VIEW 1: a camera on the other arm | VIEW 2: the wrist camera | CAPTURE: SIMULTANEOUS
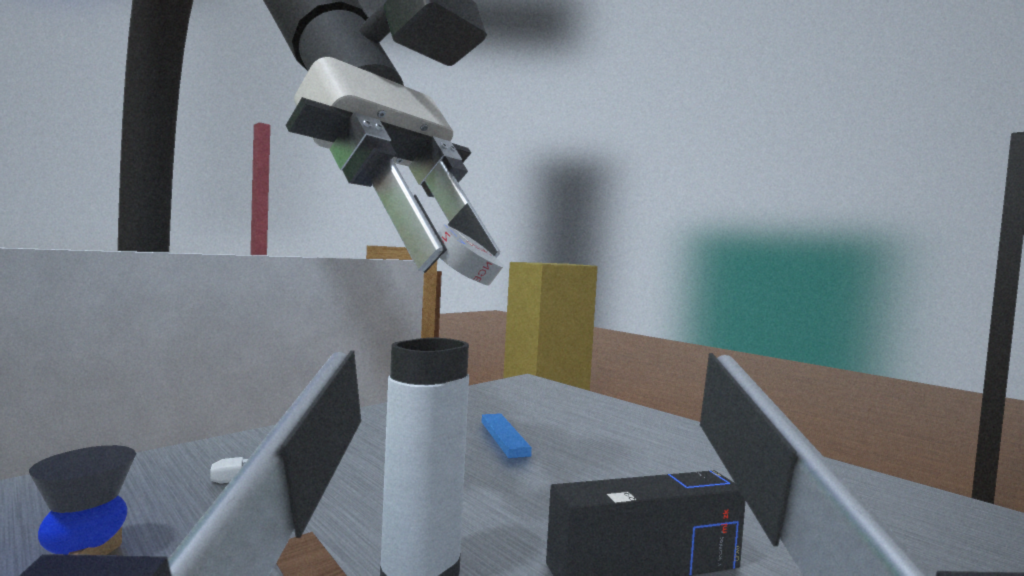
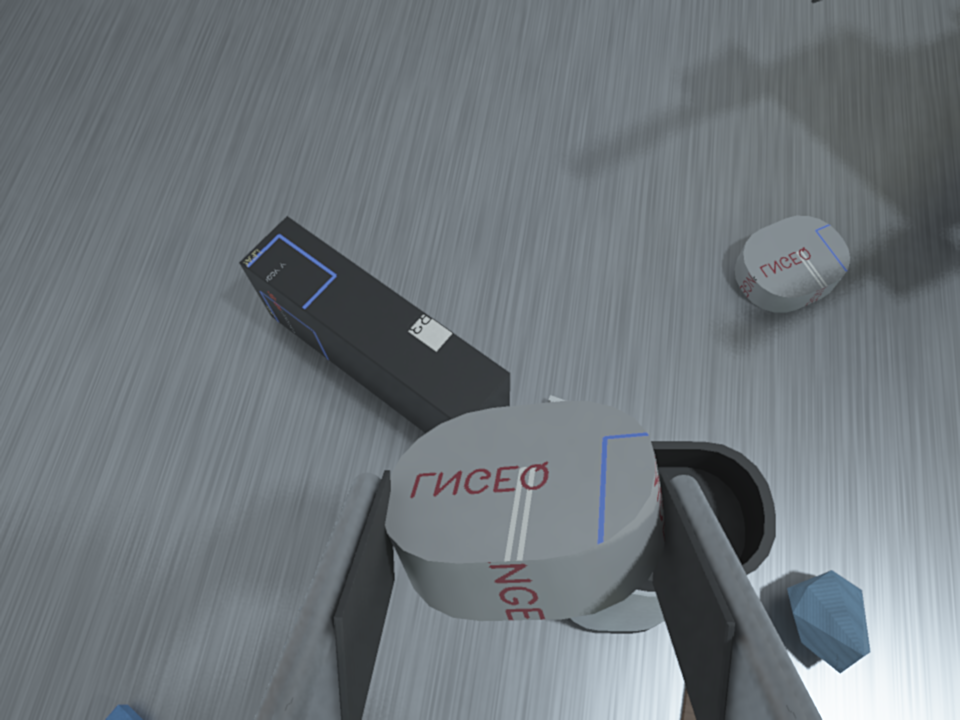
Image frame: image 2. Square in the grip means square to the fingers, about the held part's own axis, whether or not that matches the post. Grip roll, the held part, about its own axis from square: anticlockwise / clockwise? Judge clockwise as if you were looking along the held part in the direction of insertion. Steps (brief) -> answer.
Across its leading end, its midline runs from (412, 539) to (666, 525)
Square in the fingers, that would run from (409, 552) to (664, 512)
So it's rolled about 8° clockwise
Final answer: clockwise
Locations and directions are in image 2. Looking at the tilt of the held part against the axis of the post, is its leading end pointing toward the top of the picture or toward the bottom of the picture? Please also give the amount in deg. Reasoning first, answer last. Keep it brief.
Leading end at (533, 533)
10 mm back along its center line: (519, 488)
If it were straight, that would be at (535, 519)
The difference has a component of 34.0 px toward the top of the picture
At about 6.65 px/mm, that's 34.0 / 6.65 = 5.1 mm
Its top leans asin(5.1 / 10) = 31° that way, so its leading end points toward the bottom of the picture
Final answer: 31 degrees down
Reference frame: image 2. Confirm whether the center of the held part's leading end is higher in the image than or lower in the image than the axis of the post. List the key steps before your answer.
Leading end at (533, 533), post at (682, 509)
Gap along the axis ≈ 37.7 mm
Pushed straight on, it lands at (526, 569)
Its miss has a component of 60.0 px toward the bottom of the picture
Scale that way ≈ 4.91 px/mm
Offset = 60.0 / 4.91 = 12.2 mm
Final answer: lower
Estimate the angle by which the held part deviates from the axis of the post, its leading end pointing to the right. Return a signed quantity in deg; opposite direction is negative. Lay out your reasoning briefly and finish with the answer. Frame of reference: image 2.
Leading end at (533, 533)
10 mm back along its center line: (519, 488)
If it were straight, that would be at (535, 519)
The difference has a component of 15.6 px to the left
At about 6.72 px/mm, that's 15.6 / 6.72 = 2.3 mm
Its top leans asin(2.3 / 10) = 13° that way, so its leading end points to the right
Final answer: 13
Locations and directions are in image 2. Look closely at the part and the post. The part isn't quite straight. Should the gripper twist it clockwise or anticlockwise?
anticlockwise
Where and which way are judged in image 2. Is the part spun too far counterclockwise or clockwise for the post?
Clockwise
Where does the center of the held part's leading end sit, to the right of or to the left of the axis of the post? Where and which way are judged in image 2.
left
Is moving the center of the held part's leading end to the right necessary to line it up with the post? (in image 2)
yes
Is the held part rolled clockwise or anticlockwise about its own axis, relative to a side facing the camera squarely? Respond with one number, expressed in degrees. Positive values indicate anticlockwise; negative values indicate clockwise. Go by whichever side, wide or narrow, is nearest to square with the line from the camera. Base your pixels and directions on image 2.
-19
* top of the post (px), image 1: (431, 344)
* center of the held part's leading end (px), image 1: (459, 264)
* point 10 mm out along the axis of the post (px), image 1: (432, 323)
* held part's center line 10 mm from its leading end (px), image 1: (470, 250)
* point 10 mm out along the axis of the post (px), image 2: (693, 497)
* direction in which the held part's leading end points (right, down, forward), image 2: [0.25, 0.80, 0.55]
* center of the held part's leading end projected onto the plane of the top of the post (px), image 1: (456, 333)
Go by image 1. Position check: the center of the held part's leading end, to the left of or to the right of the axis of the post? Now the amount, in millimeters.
12.7 mm right
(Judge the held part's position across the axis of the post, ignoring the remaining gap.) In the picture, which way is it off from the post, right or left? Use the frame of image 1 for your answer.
right
